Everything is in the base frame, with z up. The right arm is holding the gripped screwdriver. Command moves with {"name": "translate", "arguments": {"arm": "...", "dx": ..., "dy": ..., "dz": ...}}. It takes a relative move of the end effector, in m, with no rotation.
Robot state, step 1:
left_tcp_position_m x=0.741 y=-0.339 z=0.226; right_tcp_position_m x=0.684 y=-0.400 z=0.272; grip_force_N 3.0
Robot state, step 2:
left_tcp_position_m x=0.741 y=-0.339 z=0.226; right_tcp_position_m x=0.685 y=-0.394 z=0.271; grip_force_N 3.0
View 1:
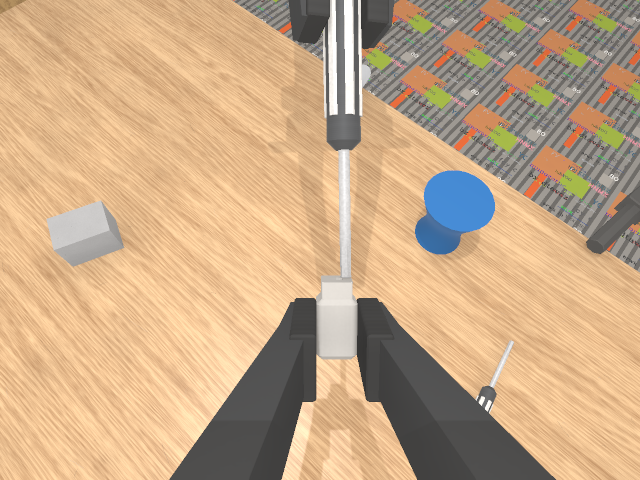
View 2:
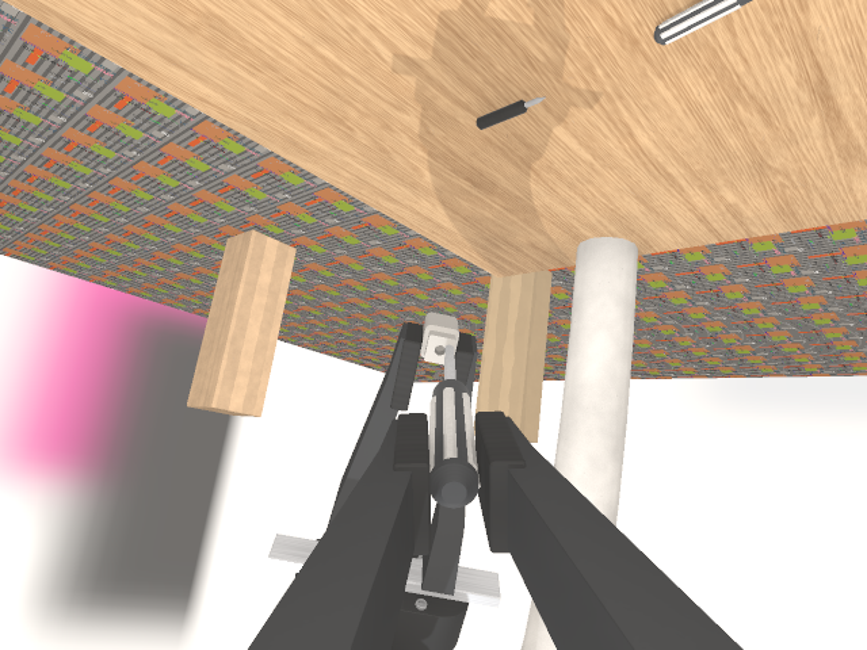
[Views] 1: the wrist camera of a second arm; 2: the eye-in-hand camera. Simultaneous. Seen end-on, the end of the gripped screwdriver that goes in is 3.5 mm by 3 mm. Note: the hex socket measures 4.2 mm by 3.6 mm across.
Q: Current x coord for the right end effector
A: 0.685
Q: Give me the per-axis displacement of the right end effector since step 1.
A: x=0.001 y=0.006 z=-0.001
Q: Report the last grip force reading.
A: 3.0 N
